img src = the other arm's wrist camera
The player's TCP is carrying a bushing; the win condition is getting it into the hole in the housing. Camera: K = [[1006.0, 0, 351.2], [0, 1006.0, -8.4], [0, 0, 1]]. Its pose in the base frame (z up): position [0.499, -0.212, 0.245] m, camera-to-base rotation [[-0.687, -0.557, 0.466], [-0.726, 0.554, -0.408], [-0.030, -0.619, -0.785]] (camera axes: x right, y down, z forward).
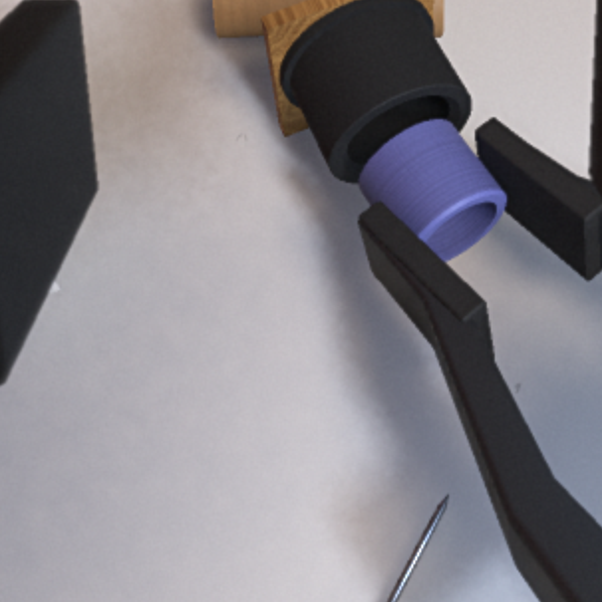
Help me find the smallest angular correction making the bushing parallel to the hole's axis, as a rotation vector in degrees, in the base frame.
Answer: [0, -1, -6]
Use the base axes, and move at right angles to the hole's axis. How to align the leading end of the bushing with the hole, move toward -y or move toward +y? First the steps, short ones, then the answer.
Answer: Move to the right ≈ 1.5 mm, along [-0.33, -0.91, 0.25]
Move further from the camera ≈ 0.1 mm, along [-0.08, -0.23, -0.97]
y: 1.5 × -0.91 + 0.1 × -0.23 = -1.4 mm
So: -y
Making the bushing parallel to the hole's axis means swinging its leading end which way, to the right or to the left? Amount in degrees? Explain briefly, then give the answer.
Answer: Leading end at (407, 158)
20 mm back along its center line: (453, 223)
If it were straight, that would be at (445, 228)
The difference has a component of 9.6 px to the right
At about 4.33 px/mm, that's 9.6 / 4.33 = 2.2 mm
Its back end leans asin(2.2 / 20) = 6° that way, so its leading end points to the left
So: 6 degrees right
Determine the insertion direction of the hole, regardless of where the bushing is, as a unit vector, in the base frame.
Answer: [0.94, -0.34, 0.00]
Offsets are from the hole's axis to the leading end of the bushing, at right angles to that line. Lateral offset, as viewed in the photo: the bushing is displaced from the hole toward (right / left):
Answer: Left
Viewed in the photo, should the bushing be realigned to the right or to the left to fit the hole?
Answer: Right
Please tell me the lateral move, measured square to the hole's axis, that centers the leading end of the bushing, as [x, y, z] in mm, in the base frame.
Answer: [-0.5, -1.4, 0.2]
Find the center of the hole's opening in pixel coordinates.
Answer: (402, 137)
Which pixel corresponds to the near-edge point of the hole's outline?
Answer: (389, 113)
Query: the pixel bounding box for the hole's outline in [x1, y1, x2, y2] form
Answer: [350, 100, 453, 171]
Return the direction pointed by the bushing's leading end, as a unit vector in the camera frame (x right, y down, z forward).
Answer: [-0.50, -0.66, 0.56]
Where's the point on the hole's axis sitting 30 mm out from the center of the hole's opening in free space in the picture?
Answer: (459, 241)
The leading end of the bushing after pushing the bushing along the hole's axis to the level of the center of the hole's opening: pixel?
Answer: (397, 139)
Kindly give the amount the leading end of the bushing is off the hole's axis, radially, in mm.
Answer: 1.5
